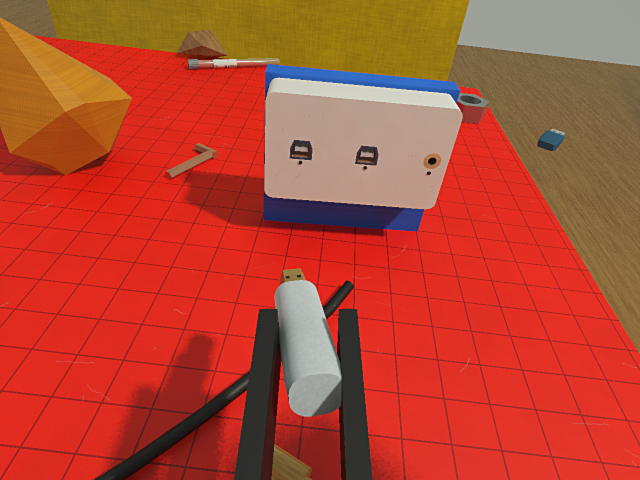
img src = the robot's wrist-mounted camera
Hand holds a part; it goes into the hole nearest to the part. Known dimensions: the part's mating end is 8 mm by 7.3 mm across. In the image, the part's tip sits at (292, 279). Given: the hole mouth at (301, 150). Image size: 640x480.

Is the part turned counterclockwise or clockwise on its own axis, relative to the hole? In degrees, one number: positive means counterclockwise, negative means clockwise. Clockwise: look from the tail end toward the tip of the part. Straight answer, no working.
5

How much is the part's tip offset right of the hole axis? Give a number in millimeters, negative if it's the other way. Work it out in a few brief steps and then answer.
Tip at (292, 279), hole at (301, 150)
Gap along the axis ≈ 90.3 mm
Pushed straight in, it lands at (301, 148)
Its miss has a component of 0.1 px right
Scale that way ≈ 2.06 px/mm
Offset = 0.1 / 2.06 = 0.0 mm
Answer: 0.0

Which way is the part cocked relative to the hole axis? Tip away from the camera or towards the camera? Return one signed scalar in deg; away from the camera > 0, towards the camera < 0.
19

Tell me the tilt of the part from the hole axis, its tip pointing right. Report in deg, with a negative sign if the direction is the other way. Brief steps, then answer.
Tip at (292, 279)
50 mm back along its center line: (314, 382)
If it were straight, that would be at (281, 431)
The difference has a component of 28.5 px right
At about 4.51 px/mm, that's 28.5 / 4.51 = 6.3 mm
Its tail end leans asin(6.3 / 50) = 7° that way, so its tip points left
Answer: -7

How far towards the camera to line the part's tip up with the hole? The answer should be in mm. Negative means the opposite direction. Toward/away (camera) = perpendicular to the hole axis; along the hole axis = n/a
-0.9

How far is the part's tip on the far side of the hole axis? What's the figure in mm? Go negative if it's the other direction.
-0.9

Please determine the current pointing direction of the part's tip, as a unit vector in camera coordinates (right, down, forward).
[-0.16, -0.36, 0.92]
